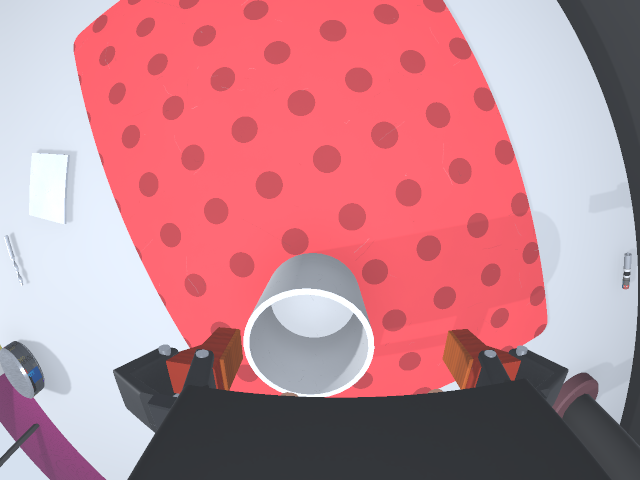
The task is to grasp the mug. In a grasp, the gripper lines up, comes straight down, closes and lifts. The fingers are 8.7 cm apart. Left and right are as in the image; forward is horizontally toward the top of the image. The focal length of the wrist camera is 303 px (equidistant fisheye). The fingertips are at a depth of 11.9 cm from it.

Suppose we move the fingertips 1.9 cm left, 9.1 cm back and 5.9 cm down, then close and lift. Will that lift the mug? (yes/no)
yes

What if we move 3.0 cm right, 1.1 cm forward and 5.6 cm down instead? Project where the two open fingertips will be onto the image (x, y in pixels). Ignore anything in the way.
[316, 277] and [459, 278]

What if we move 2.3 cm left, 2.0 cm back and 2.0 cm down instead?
[213, 353] and [382, 360]
